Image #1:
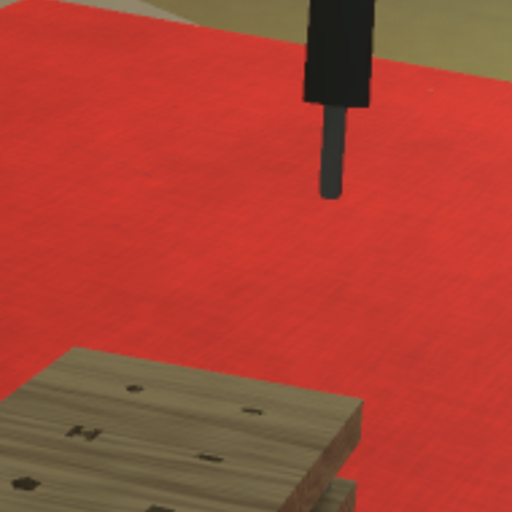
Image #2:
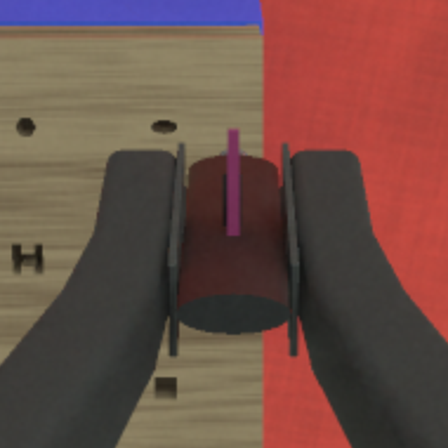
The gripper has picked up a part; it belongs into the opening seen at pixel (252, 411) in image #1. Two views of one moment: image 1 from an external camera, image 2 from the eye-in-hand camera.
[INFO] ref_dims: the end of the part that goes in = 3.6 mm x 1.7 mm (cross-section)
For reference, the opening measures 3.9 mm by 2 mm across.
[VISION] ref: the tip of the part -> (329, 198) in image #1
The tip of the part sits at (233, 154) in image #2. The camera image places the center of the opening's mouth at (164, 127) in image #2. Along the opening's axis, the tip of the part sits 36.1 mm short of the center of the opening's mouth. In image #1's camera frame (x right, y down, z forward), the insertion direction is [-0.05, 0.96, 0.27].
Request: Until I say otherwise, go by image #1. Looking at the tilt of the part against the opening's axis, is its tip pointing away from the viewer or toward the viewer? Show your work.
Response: Tip at (329, 198)
20 mm back along its center line: (338, 68)
If it were straight, that would be at (338, 69)
The difference has a component of 1.1 px away from the viewer
At about 1.28 px/mm, that's 1.1 / 1.28 = 0.9 mm
Its back end leans asin(0.9 / 20) = 3° that way, so its tip points toward the viewer
Answer: toward
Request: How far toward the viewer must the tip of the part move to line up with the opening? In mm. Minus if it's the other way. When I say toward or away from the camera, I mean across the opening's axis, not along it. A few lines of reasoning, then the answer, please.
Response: Tip at (329, 198), opening at (252, 411)
Gap along the axis ≈ 36.1 mm
Pushed straight in, it lands at (314, 417)
Its miss has a component of 2.0 px toward the viewer
Scale that way ≈ 2.45 px/mm
Offset = 2.0 / 2.45 = 0.8 mm
Answer: -0.8
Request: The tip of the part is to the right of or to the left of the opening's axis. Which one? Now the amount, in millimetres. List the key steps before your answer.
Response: Tip at (329, 198), opening at (252, 411)
Gap along the axis ≈ 36.1 mm
Pushed straight in, it lands at (314, 417)
Its miss has a component of 61.8 px to the right
Scale that way ≈ 6.3 px/mm
Offset = 61.8 / 6.3 = 9.8 mm
Answer: 9.8 mm right
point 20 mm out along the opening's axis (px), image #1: (259, 292)
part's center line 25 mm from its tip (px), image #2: (233, 183)
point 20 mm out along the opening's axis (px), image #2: (160, 149)
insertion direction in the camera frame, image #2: [-0.02, -0.13, 0.99]
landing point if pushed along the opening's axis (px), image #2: (229, 113)
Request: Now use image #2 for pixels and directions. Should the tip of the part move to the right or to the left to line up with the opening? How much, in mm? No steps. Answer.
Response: 9.6 mm left
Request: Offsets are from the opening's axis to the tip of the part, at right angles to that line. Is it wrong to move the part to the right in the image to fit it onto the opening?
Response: Yes
